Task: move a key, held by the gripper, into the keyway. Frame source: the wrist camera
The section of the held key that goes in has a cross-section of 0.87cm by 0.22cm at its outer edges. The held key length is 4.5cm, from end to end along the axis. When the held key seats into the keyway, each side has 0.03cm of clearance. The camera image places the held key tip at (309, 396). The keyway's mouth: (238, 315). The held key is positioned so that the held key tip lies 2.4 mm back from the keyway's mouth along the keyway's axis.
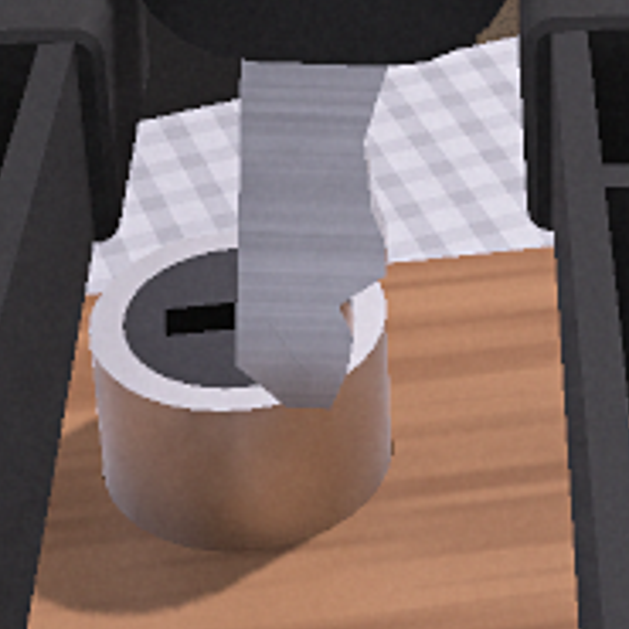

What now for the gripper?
Swing the key's upper end 4° to the left, pivoting on its leading end. Turn it 7° anticlockwise, as seen from its upper end. Move the key 4.0 mm to the left and 11.7 mm further from the camera. Then slide it straight in.
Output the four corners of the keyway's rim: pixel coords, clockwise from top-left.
(164, 309), (309, 294), (313, 321), (165, 337)
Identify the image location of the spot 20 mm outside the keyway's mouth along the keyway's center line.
(218, 49)
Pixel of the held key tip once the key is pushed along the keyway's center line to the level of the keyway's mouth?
(311, 427)
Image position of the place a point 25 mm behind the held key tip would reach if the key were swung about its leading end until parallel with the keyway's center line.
(288, 39)
